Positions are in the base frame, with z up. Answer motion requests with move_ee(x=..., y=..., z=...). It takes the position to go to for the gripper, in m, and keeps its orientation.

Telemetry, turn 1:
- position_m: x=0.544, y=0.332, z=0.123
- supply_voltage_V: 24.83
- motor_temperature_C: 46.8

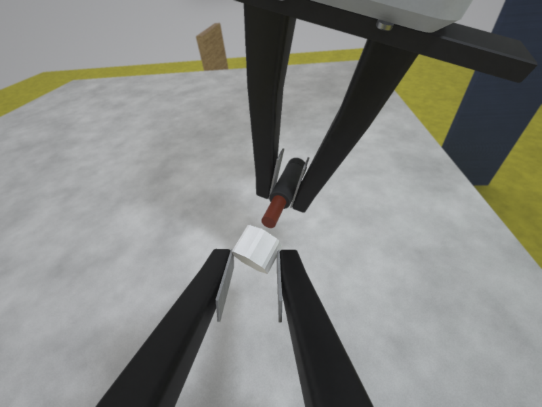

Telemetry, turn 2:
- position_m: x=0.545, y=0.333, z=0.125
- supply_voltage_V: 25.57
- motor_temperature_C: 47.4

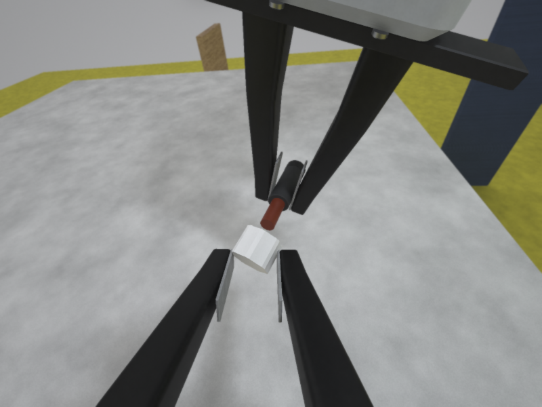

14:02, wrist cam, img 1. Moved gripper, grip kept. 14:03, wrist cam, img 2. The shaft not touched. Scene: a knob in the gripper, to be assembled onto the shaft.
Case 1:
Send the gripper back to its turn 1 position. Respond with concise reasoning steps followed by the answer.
Now at x=0.545, y=0.333, z=0.125
Move by x=-0.001, y=-0.001, z=-0.002
x: 0.545 - 0.001 = 0.544
y: 0.333 - 0.001 = 0.332
z: 0.125 - 0.002 = 0.123
Final answer: move_ee(x=0.544, y=0.332, z=0.123)

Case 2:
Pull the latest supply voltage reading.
25.57 V

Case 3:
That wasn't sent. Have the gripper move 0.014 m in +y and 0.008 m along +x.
move_ee(x=0.553, y=0.347, z=0.125)
